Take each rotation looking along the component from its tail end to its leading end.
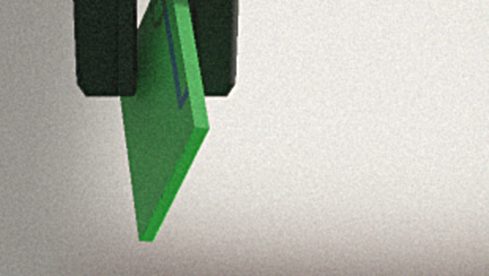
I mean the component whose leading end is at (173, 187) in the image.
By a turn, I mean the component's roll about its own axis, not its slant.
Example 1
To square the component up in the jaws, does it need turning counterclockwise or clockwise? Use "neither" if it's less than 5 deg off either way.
clockwise
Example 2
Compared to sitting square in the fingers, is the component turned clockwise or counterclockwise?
counterclockwise
